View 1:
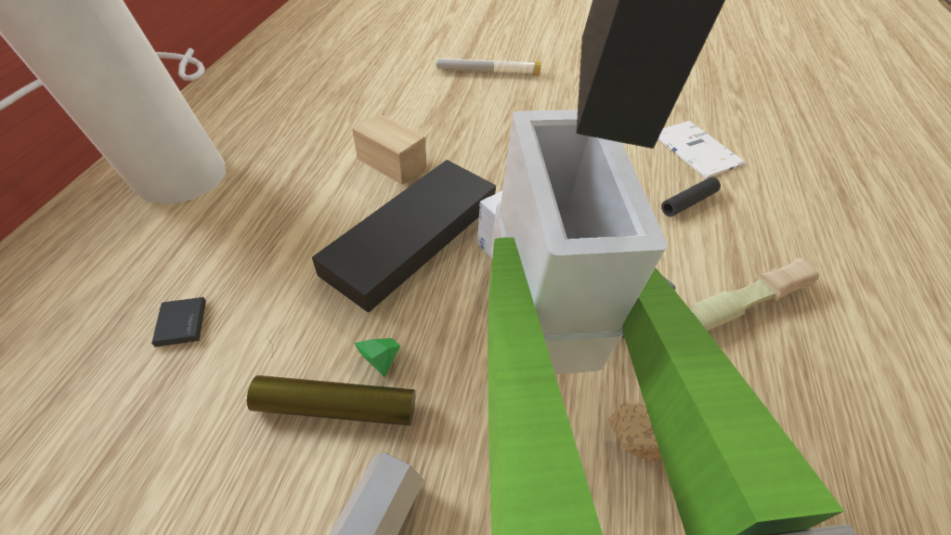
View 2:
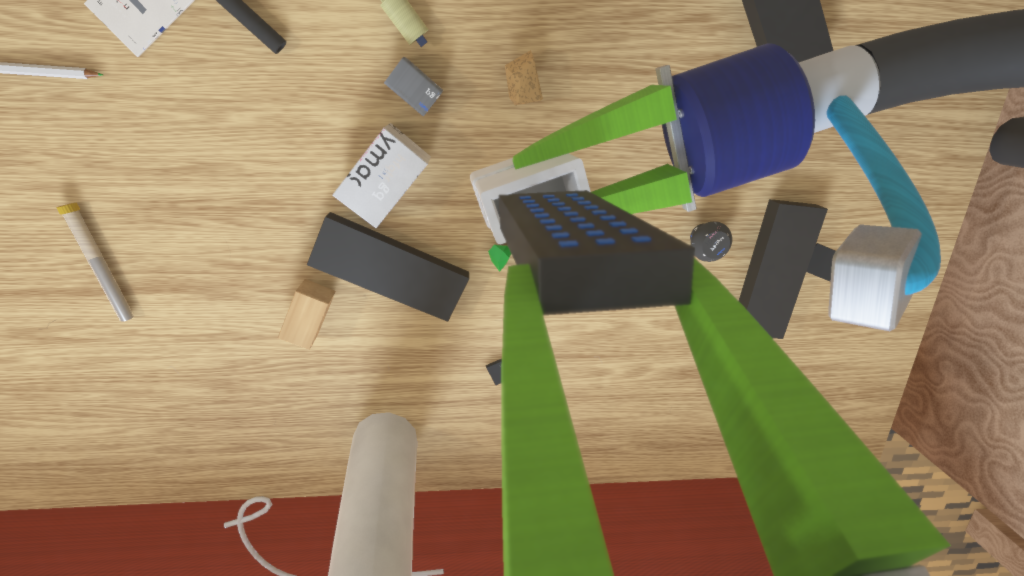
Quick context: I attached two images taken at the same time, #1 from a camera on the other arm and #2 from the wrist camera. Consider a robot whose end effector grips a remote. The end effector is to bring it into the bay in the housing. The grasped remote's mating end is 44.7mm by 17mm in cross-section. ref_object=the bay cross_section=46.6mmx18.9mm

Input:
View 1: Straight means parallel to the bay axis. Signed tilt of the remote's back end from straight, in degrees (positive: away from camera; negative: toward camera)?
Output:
+2°

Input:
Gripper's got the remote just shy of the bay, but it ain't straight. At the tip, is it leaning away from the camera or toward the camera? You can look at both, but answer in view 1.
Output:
Toward

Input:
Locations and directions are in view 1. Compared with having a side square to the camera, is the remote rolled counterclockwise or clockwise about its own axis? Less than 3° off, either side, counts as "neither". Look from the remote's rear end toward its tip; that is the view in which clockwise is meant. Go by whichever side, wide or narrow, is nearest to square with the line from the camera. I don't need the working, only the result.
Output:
counterclockwise

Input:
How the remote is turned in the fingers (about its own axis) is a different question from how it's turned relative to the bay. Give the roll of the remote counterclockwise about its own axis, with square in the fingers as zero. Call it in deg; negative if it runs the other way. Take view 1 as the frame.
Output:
0

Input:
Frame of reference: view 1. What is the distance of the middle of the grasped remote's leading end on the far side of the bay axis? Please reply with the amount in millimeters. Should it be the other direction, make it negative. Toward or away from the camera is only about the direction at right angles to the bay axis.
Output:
+2.8

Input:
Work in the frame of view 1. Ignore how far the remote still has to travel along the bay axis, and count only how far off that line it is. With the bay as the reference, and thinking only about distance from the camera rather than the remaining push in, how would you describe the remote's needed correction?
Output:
Closer to the camera

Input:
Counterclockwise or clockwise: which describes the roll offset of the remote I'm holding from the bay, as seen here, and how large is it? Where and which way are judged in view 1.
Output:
Clockwise, 16°.

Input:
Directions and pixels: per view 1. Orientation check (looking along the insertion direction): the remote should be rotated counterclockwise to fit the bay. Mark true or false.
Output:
True

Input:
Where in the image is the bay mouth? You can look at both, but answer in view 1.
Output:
(582, 172)

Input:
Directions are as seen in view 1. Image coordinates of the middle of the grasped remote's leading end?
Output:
(613, 88)

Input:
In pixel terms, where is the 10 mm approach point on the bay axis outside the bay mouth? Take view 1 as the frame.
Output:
(590, 144)

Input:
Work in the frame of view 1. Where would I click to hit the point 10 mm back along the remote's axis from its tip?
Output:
(627, 48)

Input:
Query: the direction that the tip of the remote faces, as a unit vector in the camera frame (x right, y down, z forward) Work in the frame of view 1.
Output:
[-0.11, 0.62, 0.78]

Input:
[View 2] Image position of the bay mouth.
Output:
(538, 202)

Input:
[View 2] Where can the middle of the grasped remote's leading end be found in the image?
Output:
(543, 209)

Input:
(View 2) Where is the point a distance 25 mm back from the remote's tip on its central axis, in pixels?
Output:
(552, 218)

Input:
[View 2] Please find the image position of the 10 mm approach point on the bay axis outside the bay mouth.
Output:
(542, 205)

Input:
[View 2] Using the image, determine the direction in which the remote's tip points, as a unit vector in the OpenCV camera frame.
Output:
[-0.11, -0.30, 0.95]

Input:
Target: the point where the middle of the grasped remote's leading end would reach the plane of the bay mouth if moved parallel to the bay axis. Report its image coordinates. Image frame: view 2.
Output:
(534, 199)

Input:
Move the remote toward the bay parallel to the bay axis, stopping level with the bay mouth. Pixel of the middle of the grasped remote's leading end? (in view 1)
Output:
(588, 167)

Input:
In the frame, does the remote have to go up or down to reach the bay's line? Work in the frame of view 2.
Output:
It has to go down in the frame.

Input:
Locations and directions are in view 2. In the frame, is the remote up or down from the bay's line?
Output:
It's up from the line in the frame.
